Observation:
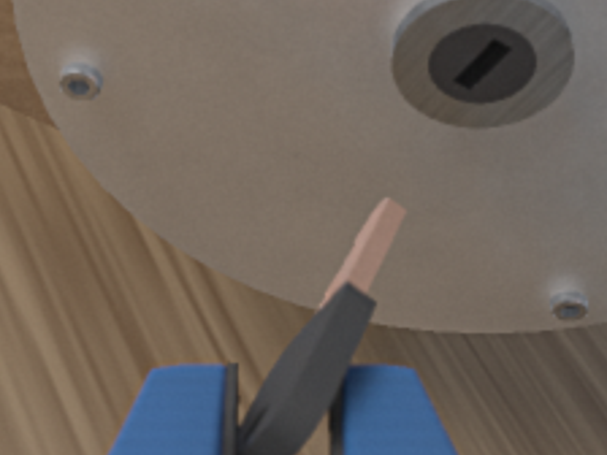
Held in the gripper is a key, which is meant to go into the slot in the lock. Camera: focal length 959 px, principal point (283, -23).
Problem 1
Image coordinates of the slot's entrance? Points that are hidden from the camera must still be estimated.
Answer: (481, 64)
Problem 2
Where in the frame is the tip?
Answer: (387, 210)
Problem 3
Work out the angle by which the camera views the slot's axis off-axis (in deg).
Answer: 42
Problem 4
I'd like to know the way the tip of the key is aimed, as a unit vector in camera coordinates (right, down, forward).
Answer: [0.40, -0.40, 0.82]
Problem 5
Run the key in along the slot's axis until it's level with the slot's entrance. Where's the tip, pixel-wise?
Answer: (386, 87)
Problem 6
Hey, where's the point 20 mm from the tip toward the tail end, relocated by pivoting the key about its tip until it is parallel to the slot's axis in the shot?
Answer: (389, 357)
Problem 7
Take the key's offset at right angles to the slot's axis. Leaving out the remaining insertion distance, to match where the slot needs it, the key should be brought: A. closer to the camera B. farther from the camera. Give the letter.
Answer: A
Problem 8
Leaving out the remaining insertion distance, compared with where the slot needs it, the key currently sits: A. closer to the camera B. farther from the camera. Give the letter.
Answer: B
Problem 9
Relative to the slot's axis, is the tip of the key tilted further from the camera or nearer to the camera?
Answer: further
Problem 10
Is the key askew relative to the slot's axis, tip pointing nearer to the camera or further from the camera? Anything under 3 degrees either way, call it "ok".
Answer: further
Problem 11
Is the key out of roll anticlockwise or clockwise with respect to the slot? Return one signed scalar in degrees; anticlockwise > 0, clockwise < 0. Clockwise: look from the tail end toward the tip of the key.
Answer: 5
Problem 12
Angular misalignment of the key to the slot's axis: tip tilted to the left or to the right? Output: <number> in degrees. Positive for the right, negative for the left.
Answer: 18
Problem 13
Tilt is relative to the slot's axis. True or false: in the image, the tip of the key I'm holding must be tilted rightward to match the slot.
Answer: False
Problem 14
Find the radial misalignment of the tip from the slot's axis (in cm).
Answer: 1.38
